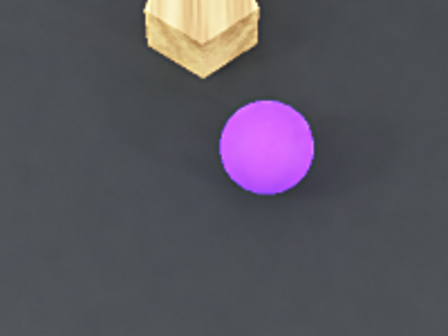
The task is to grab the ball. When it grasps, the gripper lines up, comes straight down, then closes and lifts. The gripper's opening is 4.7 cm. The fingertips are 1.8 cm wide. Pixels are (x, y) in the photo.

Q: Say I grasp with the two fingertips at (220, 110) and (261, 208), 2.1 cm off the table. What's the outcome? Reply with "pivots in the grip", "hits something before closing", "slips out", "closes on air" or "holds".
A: holds
